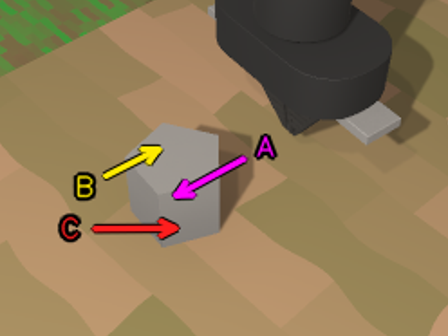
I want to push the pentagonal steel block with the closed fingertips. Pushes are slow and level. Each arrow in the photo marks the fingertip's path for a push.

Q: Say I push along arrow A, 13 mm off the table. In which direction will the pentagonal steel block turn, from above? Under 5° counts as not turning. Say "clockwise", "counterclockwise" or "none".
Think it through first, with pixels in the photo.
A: The push goes from [243, 159] to [176, 195].
In the photo, it goes mostly left.
The center of mass is at [178, 184]. Projected to the push's height, it's at [178, 193].
The push's line passes through the center of mass.
Pushing left, through the center of mass, slides it with almost no turn.
Answer: none
